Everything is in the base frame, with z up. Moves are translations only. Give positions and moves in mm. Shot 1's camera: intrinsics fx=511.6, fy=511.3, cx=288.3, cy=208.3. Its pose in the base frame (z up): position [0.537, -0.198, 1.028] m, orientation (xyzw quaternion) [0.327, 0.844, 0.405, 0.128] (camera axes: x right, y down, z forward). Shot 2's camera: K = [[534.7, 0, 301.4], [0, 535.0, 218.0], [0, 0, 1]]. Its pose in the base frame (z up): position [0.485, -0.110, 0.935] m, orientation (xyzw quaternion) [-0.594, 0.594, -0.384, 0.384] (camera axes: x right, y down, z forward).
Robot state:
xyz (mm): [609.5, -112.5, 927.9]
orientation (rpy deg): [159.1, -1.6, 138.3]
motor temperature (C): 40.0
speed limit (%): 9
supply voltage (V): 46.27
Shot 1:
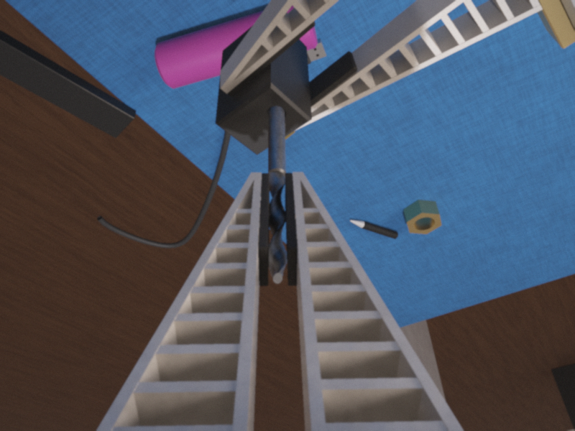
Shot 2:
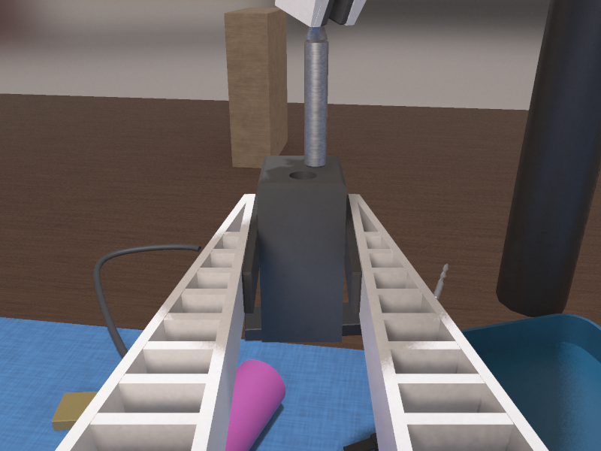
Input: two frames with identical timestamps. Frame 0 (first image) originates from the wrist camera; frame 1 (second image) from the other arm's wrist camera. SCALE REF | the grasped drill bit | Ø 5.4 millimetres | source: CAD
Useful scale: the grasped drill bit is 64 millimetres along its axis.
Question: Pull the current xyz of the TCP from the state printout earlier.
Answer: [609.5, -112.5, 927.9]
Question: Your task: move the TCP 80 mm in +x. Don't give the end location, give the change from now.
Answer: [80.0, 0.0, 0.0]
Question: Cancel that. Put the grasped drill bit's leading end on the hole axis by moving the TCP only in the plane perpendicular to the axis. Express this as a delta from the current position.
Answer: [2.8, 3.0, -0.1]
